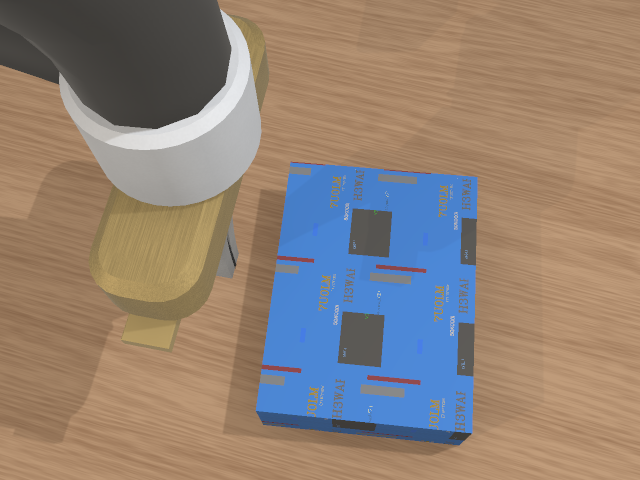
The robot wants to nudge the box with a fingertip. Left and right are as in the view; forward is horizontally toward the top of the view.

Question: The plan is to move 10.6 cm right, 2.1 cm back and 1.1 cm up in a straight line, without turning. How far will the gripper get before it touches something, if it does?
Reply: About 2.1 cm
